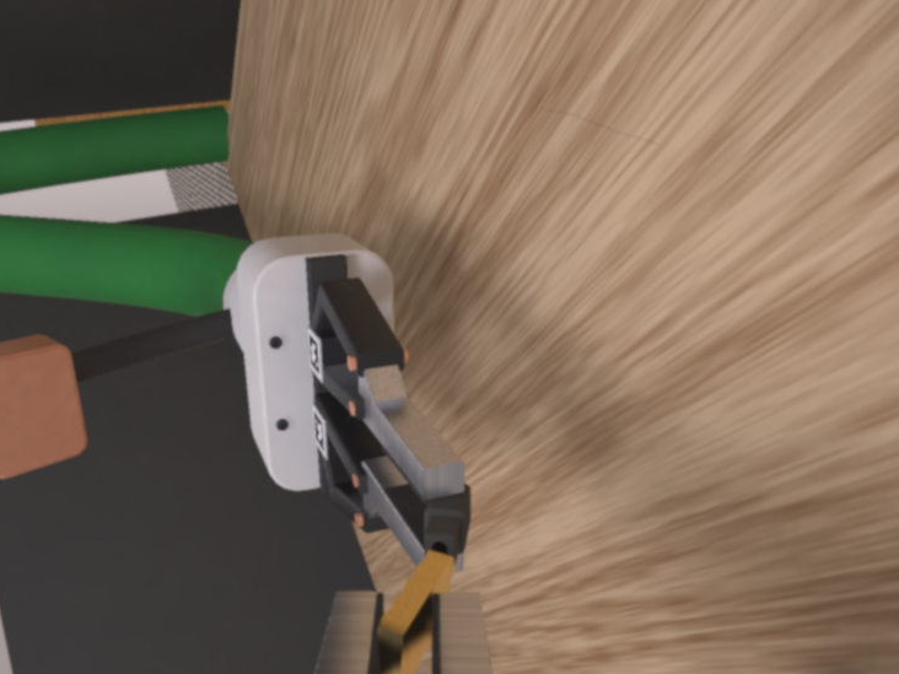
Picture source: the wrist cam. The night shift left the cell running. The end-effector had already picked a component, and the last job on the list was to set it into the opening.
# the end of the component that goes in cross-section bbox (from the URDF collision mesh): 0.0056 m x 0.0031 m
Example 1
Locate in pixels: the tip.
[449, 565]

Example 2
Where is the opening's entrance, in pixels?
[439, 552]

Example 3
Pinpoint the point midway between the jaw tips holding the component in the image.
[408, 613]

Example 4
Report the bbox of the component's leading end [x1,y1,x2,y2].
[443, 554, 455, 575]

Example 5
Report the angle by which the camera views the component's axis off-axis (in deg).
39.4

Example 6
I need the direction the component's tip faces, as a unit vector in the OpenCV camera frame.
[0.39, -0.32, 0.87]

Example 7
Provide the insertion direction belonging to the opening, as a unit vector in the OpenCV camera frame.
[0.18, -0.35, 0.92]

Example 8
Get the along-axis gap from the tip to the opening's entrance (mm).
4.6

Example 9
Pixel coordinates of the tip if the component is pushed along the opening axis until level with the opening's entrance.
[451, 553]

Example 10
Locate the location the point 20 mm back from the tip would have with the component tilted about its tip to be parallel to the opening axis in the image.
[436, 620]

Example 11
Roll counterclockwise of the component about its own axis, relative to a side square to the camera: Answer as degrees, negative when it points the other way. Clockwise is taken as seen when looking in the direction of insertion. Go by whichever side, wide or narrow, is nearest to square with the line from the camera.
22.5

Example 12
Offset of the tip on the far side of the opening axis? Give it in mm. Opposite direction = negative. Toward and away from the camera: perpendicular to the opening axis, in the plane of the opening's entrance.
-0.6

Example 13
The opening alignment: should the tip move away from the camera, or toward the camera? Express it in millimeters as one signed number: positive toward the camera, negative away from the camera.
-0.6

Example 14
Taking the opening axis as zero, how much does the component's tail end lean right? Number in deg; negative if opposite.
-12.4

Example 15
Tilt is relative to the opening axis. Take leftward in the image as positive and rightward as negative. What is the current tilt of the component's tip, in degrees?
-12.4°

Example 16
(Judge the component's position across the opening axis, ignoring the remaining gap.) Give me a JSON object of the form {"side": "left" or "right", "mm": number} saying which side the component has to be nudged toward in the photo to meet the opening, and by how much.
{"side": "left", "mm": 2.9}
